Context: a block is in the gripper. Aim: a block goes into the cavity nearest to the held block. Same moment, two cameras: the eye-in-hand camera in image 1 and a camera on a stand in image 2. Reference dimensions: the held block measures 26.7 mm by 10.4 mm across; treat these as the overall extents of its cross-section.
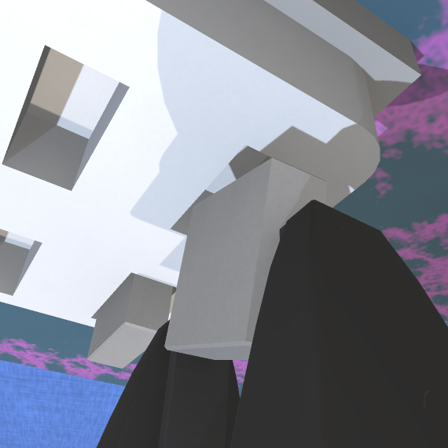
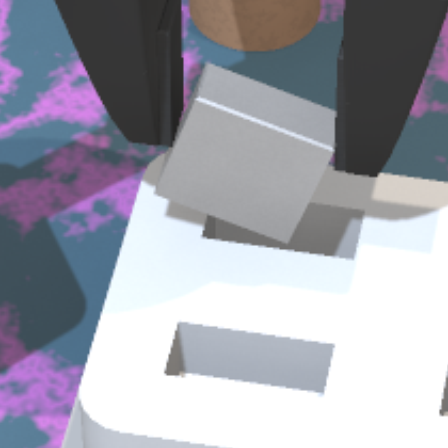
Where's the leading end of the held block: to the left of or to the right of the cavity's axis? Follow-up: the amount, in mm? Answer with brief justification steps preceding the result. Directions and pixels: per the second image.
Leading end at (225, 201), cavity at (283, 223)
Gap along the axis ≈ 6.0 mm
Pushed straight in, it lands at (225, 223)
Its miss has a component of 58.2 px left
Scale that way ≈ 5.28 px/mm
Offset = 58.2 / 5.28 = 11.0 mm
Answer: left, 11.0 mm
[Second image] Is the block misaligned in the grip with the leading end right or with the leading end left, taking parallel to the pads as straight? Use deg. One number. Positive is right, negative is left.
-18
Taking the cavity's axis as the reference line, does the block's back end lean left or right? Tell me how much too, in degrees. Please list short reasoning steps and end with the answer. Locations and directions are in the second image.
Leading end at (225, 201)
20 mm back along its center line: (258, 131)
If it were straight, that would be at (224, 127)
The difference has a component of 33.7 px right
At about 5.48 px/mm, that's 33.7 / 5.48 = 6.1 mm
Its back end leans asin(6.1 / 20) = 18° that way, so its leading end points left
Answer: right, 18 degrees
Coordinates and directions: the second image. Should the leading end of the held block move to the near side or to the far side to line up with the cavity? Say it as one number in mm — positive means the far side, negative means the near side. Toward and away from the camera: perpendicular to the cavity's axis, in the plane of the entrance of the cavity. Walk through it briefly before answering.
The second image: leading end at (225, 201), cavity at (283, 223)
The first image: leading end at (253, 192), cavity at (232, 203)
Let g be the gap along the axis, d the offset away from the second image's camera, and s the offset to the right in the second image
s ≈ -11.0 mm
In the second image it looks 3.9 mm out along the axis: 0.68 g + 0.74 d + 0.01 s = 3.9
In the first image it looks 3.5 mm across the axis (right is positive): 0.95 d - 0.32 s = 3.5
Solving: g = 5.9 mm, d = 0.0 mm
Answer: 0.0
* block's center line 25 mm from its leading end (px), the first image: (230, 339)
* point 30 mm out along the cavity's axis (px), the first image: (223, 348)
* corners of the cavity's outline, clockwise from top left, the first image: (245, 144), (304, 174), (222, 249), (170, 228)
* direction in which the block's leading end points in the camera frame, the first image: [0.15, -0.92, 0.37]
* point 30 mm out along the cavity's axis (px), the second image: (285, 112)
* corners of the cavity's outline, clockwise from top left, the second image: (214, 188), (365, 210), (354, 259), (201, 237)
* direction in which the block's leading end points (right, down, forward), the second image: [-0.36, 0.61, 0.71]
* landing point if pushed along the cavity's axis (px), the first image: (254, 167)
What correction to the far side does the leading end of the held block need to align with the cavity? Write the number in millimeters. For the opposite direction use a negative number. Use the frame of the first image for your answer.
10.3
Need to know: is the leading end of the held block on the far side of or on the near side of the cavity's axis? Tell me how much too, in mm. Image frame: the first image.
near side, 10.3 mm
